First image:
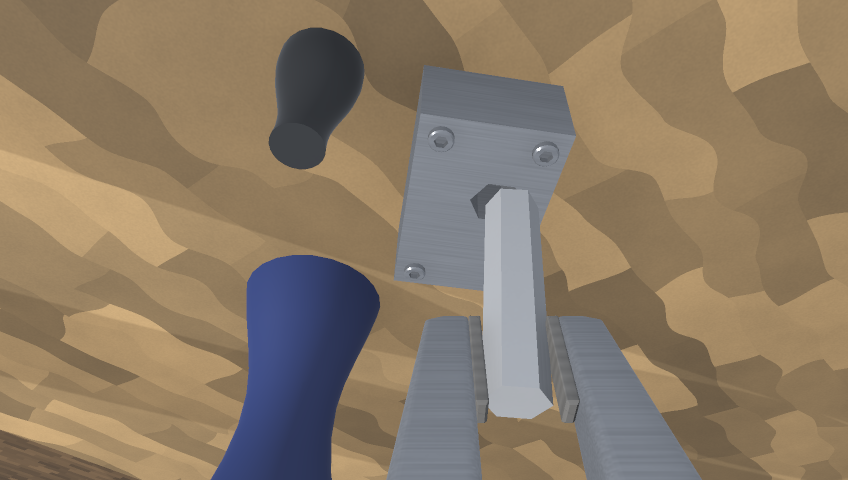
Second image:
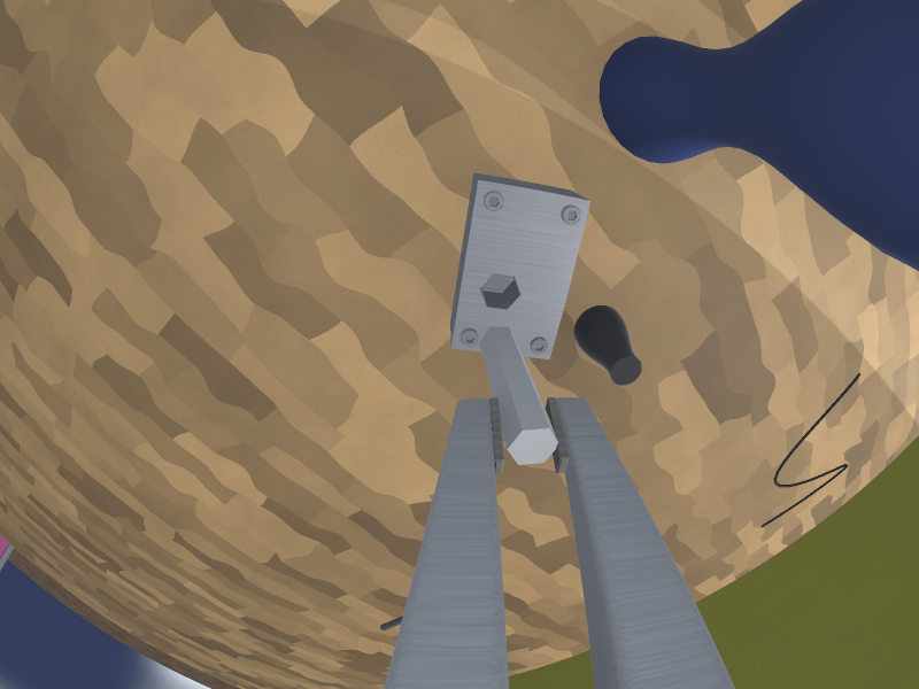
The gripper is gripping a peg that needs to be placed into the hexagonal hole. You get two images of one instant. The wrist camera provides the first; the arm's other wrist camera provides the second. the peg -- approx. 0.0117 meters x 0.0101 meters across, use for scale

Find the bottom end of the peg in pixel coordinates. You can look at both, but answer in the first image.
[511, 206]

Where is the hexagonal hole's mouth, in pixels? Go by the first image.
[496, 203]

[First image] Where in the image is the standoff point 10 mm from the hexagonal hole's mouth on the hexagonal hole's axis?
[498, 231]

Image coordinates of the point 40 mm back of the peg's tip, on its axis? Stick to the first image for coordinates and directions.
[516, 362]

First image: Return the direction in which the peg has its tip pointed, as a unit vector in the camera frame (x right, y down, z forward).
[0.08, -0.72, 0.69]

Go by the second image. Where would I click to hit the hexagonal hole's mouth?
[500, 291]

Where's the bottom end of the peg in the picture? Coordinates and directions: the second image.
[498, 341]

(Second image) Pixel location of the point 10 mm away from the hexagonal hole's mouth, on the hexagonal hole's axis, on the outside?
[504, 304]

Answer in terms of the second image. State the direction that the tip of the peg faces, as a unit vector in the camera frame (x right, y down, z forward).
[-0.08, -0.48, 0.87]

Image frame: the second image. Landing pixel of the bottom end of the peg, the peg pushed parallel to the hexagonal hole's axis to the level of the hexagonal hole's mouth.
[493, 322]

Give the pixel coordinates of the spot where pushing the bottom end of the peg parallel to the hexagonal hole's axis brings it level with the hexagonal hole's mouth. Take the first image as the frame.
[507, 168]

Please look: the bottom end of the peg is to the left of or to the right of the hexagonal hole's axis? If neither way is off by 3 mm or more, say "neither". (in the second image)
left

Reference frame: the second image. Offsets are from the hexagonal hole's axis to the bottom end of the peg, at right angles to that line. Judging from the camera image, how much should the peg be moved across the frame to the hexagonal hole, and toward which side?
4.7 mm toward the right

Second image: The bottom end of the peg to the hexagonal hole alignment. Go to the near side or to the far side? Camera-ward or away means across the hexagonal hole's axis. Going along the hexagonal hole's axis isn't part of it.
near side

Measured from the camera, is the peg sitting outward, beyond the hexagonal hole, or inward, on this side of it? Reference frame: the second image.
Outward

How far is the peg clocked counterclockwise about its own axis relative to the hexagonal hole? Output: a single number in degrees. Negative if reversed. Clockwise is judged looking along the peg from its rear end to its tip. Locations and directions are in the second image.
8.6

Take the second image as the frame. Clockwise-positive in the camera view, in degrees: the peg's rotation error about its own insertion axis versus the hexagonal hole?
-8.6°

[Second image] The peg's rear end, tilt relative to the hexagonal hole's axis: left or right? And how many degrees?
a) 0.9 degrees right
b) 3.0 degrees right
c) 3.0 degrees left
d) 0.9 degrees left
b

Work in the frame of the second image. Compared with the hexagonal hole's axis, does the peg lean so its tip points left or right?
left
